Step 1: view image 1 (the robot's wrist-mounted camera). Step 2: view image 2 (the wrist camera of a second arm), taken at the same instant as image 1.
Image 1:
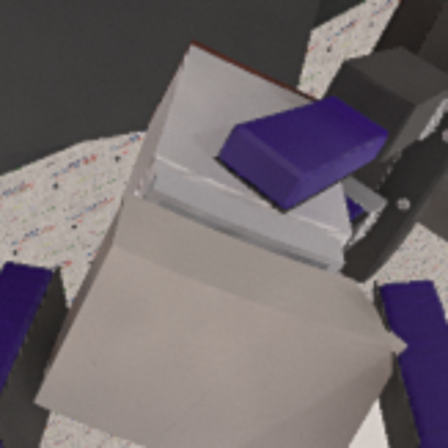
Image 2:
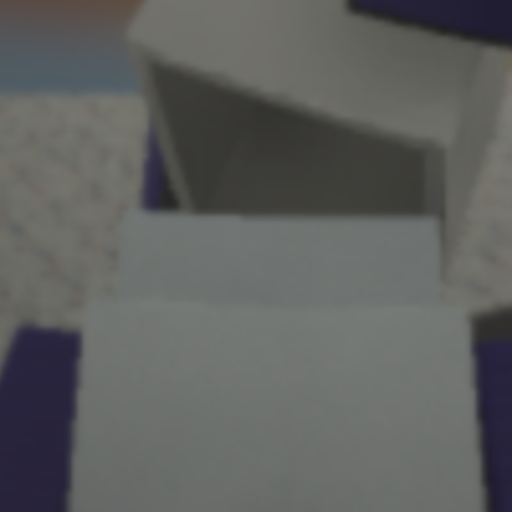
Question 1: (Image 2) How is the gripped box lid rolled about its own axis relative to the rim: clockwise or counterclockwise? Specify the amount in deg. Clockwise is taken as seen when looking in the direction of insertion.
0 degrees

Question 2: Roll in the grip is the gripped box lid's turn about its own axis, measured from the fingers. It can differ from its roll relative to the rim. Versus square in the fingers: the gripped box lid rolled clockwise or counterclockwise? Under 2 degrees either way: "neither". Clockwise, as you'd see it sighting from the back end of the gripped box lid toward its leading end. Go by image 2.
Clockwise

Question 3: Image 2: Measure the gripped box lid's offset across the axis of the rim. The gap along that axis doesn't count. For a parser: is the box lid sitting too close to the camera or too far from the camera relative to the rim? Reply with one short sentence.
It is too far from the camera.

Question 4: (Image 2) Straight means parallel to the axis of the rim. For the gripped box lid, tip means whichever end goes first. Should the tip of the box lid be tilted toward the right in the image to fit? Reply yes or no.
yes

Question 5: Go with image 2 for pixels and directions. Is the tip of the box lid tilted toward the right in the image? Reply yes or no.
no
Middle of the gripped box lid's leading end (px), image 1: x=208, y=308
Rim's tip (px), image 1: x=222, y=274
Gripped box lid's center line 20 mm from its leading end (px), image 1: x=215, y=351
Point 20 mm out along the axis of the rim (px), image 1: x=217, y=333
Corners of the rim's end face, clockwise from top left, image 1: x=153, y=188, x=344, y=263, x=284, y=342, x=104, y=275
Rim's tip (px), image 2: x=295, y=289
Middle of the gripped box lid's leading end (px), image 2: x=295, y=194
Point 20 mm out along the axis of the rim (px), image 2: x=298, y=132
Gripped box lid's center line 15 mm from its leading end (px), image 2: x=339, y=91
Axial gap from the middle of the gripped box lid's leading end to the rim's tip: 12.8 mm
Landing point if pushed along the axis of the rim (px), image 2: x=294, y=295
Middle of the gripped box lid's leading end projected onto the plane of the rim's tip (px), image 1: x=212, y=271

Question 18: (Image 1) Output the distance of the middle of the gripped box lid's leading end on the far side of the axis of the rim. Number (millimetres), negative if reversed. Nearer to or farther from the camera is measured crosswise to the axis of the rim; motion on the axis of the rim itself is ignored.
-0.4
